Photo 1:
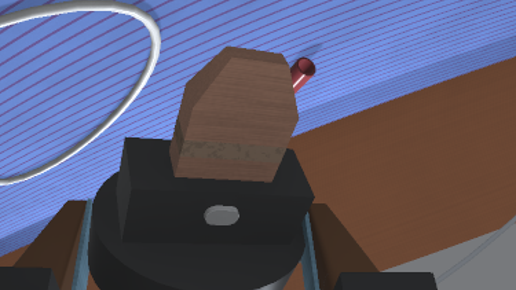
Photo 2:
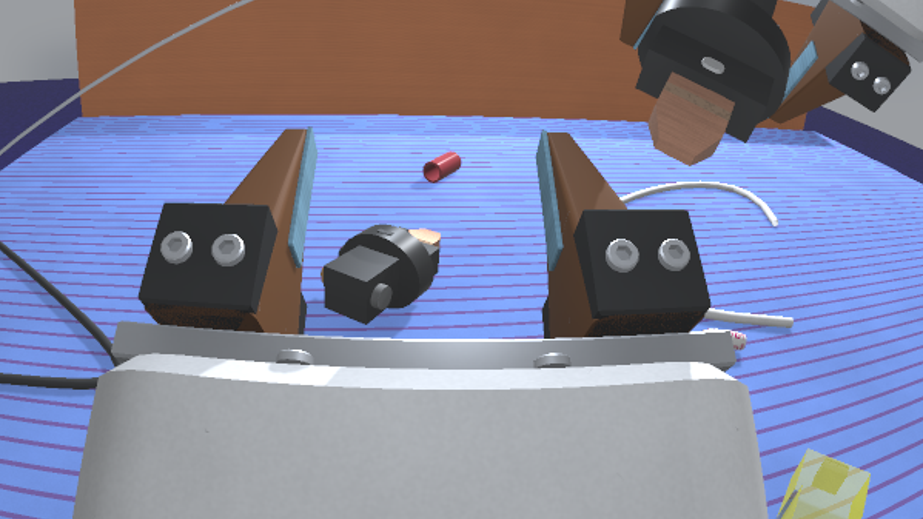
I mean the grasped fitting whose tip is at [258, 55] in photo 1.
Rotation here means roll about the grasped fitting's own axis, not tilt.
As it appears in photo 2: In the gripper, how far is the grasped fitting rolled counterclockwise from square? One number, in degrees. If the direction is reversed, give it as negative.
11

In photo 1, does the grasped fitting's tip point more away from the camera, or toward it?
Toward

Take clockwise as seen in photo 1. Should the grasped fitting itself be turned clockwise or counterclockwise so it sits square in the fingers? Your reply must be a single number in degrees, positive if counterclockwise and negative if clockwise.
-11

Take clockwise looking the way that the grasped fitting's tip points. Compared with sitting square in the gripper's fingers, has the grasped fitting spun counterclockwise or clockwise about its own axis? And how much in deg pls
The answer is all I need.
11° clockwise

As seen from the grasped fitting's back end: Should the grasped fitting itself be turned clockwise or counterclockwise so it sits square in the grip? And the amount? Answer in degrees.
11° counterclockwise
